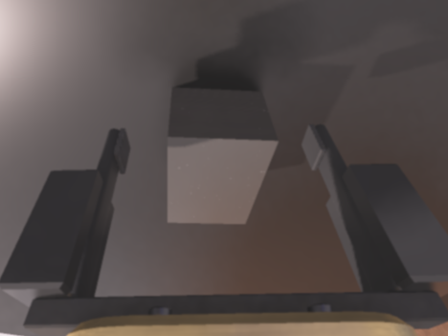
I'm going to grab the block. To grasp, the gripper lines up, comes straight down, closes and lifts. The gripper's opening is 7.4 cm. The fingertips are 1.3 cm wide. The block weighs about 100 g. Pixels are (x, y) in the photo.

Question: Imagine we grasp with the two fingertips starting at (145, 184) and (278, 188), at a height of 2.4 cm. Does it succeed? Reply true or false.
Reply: true
